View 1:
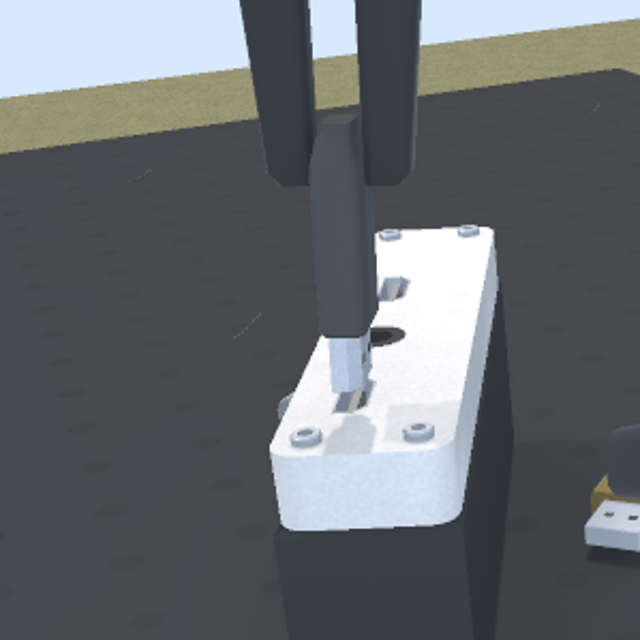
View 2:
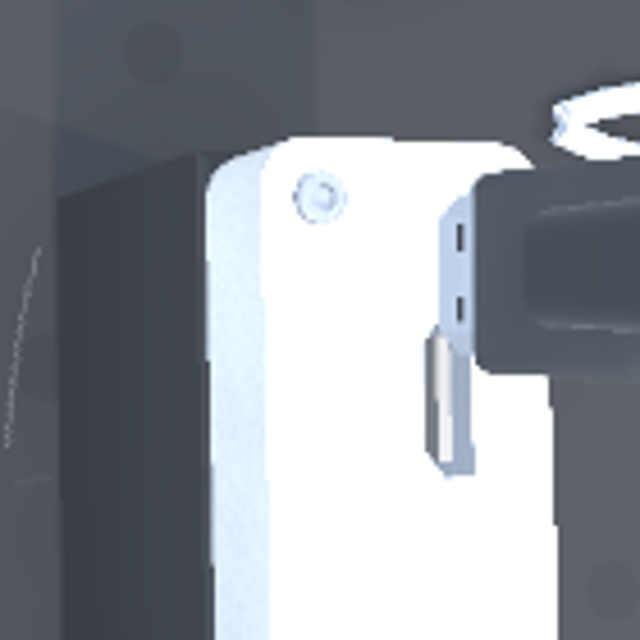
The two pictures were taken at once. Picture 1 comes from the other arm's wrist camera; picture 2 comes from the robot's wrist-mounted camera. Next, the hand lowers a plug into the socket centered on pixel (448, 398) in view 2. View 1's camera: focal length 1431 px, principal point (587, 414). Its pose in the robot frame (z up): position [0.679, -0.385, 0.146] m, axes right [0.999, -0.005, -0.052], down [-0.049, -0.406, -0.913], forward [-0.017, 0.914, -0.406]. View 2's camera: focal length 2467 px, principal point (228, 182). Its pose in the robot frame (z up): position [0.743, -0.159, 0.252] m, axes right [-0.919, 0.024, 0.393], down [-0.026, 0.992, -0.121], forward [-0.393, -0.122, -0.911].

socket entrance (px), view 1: (355, 394)
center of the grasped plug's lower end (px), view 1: (353, 378)
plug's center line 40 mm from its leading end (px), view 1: (338, 121)
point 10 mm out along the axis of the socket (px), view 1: (348, 337)
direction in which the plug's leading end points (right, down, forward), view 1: [0.00, 0.94, 0.34]
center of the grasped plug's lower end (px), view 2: (461, 274)
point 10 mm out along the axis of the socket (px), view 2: (503, 393)
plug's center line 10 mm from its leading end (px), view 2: (513, 273)
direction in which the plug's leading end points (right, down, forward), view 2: [-0.35, 0.05, 0.94]
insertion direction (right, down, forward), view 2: [-0.39, 0.12, 0.91]
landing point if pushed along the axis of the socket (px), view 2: (424, 281)
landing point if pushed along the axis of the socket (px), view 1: (358, 419)

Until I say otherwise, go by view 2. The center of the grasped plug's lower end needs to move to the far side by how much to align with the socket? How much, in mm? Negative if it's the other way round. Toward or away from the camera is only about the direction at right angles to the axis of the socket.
+1

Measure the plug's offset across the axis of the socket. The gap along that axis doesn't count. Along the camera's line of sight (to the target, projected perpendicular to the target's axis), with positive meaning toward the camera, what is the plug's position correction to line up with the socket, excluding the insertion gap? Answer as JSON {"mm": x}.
{"mm": -1}

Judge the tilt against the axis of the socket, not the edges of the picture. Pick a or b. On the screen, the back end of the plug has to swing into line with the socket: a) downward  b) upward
b

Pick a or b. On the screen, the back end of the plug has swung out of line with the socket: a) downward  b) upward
a

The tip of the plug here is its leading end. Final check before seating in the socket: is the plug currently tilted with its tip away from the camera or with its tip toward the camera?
It is tilted with its tip 3.5° away from the camera.

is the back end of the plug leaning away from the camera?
no

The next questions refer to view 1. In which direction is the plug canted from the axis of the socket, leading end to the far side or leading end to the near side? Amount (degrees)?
near side, 3.7°

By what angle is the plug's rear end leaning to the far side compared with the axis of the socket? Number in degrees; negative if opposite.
+3.7
